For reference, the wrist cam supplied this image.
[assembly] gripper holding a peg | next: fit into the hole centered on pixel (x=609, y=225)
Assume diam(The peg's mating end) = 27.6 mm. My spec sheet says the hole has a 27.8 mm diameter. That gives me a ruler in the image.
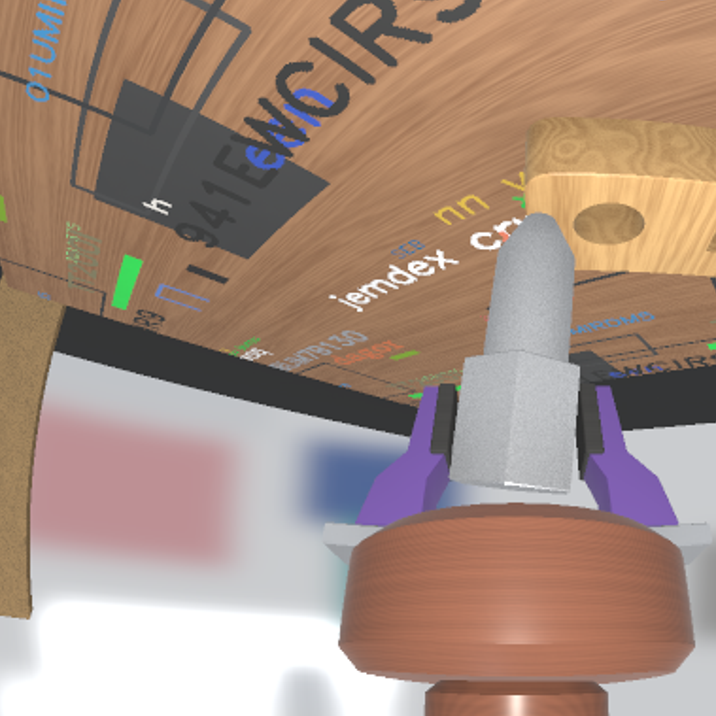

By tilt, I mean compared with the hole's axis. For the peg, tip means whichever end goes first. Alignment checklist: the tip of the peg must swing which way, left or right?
left

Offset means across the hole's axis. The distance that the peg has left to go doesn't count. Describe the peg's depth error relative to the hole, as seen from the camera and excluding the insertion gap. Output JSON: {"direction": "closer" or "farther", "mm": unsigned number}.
{"direction": "closer", "mm": 6.3}

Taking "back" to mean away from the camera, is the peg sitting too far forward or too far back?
too far forward

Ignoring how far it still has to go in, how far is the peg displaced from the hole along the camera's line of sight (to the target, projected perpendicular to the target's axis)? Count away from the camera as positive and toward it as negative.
-6.3 mm

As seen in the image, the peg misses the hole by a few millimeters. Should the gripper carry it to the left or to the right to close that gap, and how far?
To the right, 26.1 mm

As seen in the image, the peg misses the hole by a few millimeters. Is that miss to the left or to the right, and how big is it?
To the left, 26.1 mm

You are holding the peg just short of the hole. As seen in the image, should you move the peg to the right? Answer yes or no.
Yes
